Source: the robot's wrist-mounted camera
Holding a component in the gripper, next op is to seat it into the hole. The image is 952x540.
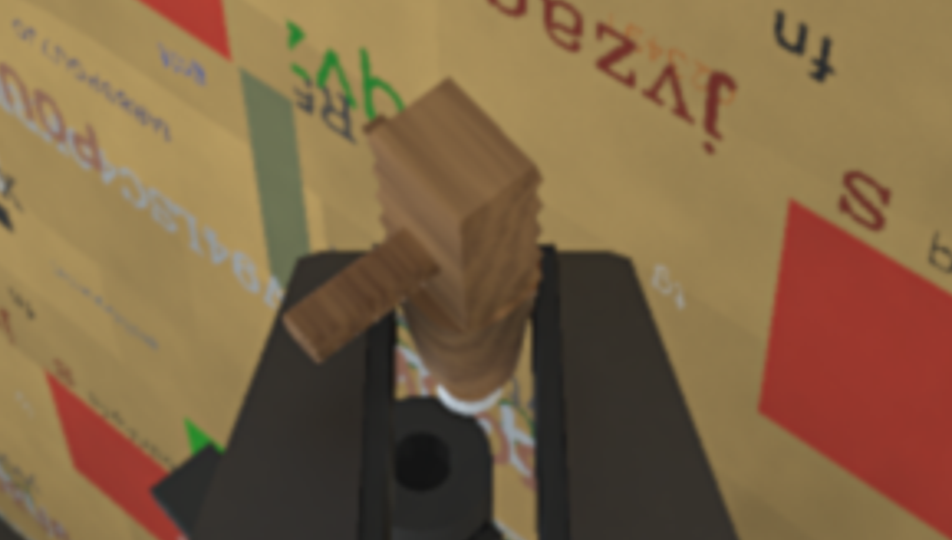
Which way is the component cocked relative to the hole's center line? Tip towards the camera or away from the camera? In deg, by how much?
towards, 1°
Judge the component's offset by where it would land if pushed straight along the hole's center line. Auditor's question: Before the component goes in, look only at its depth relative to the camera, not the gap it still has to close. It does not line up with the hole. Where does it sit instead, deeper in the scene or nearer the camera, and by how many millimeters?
Deeper in the scene, 0.7 mm
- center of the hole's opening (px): [421, 461]
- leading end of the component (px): [470, 384]
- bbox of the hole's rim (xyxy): [389, 432, 452, 491]
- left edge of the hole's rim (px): [389, 464]
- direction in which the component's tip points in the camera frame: [0.05, 0.43, 0.90]
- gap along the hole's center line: 13.2 mm
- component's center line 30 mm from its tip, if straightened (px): [462, 184]
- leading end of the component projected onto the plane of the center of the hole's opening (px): [472, 449]
